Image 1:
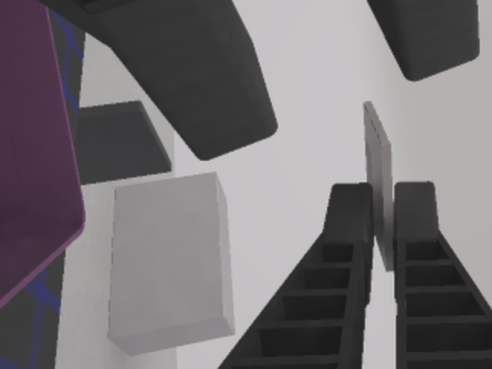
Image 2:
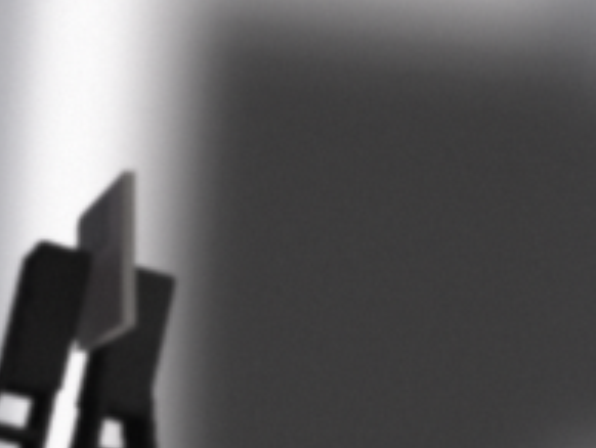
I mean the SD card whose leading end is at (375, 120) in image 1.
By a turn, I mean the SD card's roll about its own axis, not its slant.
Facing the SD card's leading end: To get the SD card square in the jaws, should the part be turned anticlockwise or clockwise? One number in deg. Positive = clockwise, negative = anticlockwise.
+12
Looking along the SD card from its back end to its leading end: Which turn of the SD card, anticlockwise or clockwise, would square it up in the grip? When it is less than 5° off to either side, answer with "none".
Anticlockwise
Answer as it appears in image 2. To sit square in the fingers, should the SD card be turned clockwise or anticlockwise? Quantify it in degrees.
Clockwise, 12°
